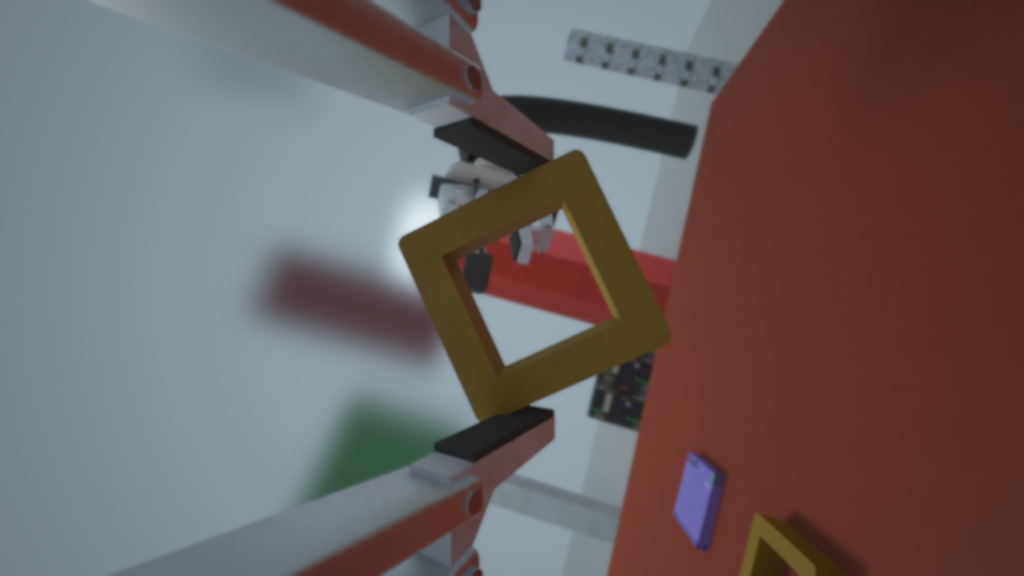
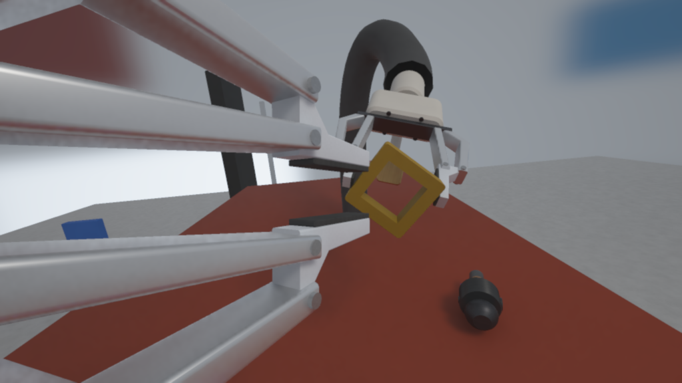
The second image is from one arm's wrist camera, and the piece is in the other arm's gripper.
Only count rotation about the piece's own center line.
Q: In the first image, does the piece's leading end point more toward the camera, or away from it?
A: away

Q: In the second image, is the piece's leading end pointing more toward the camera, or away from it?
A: toward

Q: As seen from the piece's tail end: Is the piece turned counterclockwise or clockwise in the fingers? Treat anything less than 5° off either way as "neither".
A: counterclockwise

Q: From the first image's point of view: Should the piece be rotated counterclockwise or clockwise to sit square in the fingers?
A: clockwise
